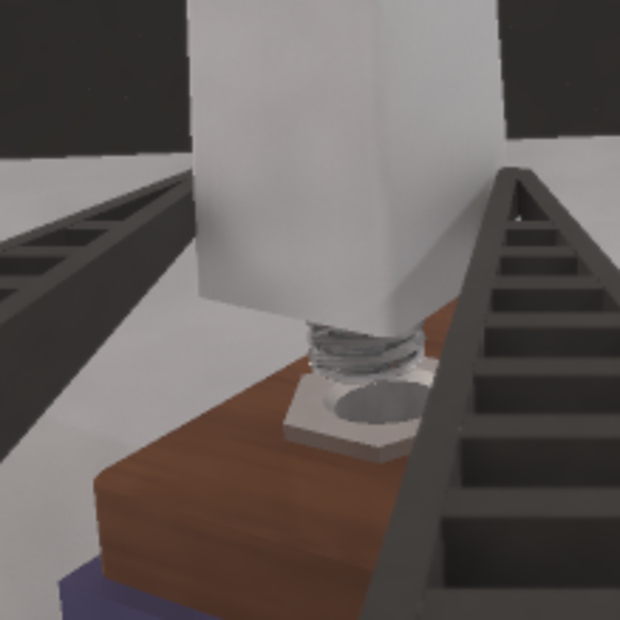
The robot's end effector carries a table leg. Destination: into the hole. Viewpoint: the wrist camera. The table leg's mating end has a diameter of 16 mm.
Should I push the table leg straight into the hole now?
Not yet. Tilt the table leg's back end 2.8° farther from the camera, pivoting on its lower end. Move the table leg 3 mm right and 19 mm farther from the camera. Then guide it straight in.

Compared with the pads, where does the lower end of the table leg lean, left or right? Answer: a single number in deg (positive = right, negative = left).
0.0

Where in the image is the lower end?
(367, 358)

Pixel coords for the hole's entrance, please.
(388, 394)

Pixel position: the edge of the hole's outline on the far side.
(387, 372)

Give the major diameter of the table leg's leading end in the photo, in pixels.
108 px

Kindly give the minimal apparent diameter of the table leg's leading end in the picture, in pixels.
47 px

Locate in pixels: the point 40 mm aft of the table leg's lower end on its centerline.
(352, 71)

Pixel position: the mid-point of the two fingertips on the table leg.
(362, 183)

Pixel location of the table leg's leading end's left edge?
(313, 363)

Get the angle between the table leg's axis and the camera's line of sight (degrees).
64.2°

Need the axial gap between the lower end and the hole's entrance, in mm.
14 mm

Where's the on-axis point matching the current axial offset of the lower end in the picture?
(384, 308)

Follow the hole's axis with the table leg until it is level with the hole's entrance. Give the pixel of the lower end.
(372, 455)

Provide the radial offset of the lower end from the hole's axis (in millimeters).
19 mm
